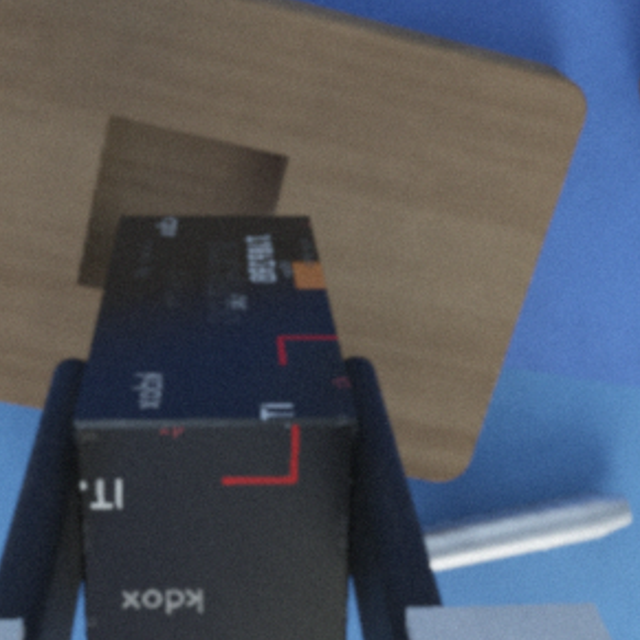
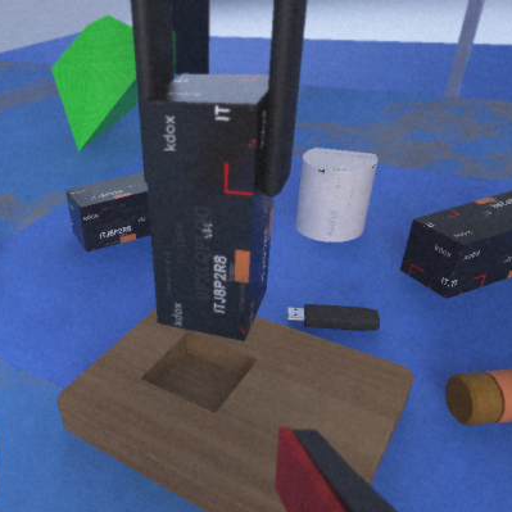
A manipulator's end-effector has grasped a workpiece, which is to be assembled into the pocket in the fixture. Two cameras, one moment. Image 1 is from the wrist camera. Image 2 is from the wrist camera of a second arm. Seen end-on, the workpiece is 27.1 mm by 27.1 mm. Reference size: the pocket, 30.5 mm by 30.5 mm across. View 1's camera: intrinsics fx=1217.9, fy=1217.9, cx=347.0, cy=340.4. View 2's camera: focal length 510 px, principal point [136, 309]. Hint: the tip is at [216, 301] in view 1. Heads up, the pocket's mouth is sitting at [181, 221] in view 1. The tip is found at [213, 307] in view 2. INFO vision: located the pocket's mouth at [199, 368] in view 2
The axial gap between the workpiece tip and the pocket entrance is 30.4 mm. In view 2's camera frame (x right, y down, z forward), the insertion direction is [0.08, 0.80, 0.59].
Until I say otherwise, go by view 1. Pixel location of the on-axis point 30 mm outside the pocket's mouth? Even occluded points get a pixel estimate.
[176, 283]

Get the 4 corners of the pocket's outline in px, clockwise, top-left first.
[108, 114], [289, 156], [248, 320], [75, 284]

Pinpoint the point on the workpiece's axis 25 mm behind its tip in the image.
[216, 372]

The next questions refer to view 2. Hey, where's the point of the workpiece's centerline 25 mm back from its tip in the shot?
[214, 237]

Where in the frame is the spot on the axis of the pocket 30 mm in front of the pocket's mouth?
[198, 300]

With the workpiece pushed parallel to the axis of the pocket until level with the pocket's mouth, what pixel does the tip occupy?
[213, 377]

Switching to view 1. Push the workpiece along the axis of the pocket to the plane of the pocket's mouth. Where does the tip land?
[215, 236]

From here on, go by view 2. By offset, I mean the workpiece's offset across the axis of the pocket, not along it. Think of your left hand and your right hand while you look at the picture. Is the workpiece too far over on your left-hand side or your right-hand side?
It's too far over on the right-hand side.

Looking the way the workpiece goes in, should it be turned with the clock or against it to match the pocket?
With it

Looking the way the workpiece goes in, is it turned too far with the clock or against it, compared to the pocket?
Against it

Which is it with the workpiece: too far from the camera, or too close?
Too close to the camera, 4 mm.

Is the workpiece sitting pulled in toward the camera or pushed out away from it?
Pulled in toward the camera, 4 mm.

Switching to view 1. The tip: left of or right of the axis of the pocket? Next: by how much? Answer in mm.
6 mm right
